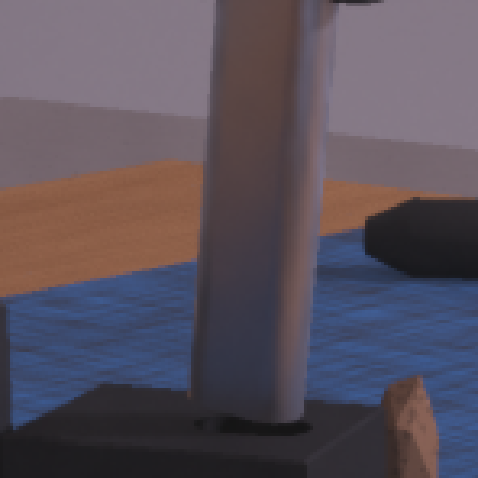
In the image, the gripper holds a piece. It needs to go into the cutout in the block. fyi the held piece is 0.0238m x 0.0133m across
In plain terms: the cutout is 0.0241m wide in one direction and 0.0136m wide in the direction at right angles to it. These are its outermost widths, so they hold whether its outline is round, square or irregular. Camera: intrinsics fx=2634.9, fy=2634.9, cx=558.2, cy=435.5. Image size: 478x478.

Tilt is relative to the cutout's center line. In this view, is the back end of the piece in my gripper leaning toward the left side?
No
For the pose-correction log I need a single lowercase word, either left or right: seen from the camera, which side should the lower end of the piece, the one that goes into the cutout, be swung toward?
right
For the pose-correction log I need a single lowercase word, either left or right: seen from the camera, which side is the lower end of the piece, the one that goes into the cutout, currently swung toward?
left
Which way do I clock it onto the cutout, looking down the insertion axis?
Counterclockwise
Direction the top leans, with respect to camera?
Toward the camera.
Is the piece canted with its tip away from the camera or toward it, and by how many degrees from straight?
Tip away from the camera, 9°
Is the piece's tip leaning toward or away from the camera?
It's leaning away from the camera.
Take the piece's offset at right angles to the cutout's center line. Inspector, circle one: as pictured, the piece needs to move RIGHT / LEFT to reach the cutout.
Right
